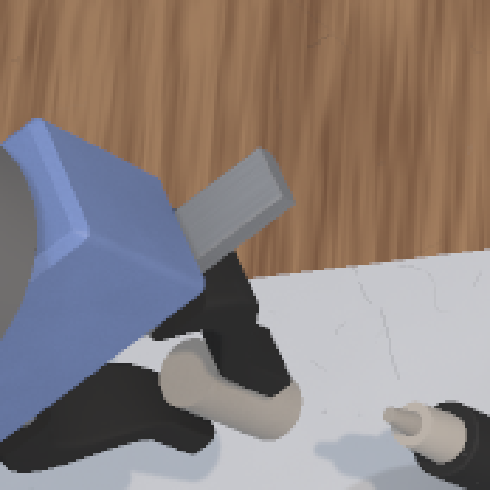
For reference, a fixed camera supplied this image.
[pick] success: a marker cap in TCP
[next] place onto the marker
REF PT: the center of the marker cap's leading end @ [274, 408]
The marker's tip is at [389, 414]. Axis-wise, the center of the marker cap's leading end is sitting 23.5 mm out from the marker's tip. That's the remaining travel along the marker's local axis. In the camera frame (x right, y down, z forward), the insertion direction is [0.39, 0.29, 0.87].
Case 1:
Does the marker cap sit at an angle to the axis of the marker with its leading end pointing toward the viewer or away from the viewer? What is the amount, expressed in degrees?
2° toward
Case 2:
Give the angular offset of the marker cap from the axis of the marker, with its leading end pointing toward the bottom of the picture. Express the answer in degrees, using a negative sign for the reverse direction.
0
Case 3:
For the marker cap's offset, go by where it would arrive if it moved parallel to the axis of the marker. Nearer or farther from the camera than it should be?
farther
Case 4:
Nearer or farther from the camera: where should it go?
nearer
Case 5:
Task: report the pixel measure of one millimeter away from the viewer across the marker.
3.3
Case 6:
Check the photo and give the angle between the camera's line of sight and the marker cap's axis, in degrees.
40
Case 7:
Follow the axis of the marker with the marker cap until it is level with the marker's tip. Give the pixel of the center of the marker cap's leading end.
[330, 430]
